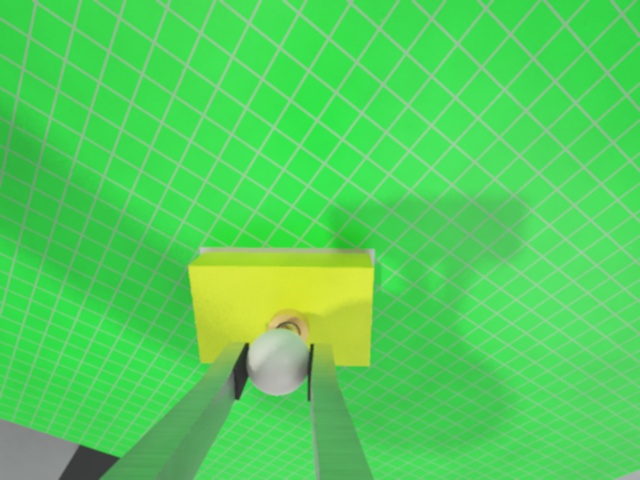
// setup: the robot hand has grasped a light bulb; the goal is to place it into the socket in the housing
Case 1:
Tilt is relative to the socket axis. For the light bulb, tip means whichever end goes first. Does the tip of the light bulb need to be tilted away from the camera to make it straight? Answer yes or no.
no
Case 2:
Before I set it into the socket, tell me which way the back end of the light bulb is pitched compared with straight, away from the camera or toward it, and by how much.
Toward the camera by 10°
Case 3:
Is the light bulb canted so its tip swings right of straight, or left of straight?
Right
